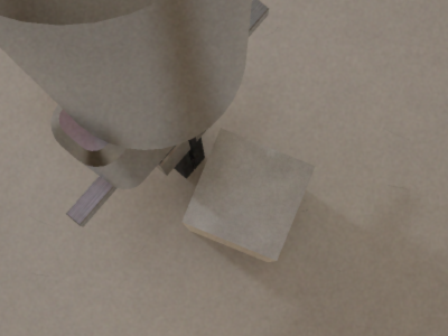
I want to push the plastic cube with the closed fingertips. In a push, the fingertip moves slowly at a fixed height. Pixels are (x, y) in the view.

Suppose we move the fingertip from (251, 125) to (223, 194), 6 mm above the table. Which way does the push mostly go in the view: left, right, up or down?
down

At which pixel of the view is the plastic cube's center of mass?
(246, 201)

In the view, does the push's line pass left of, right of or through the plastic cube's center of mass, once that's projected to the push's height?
Left of it

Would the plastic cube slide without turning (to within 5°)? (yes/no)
no
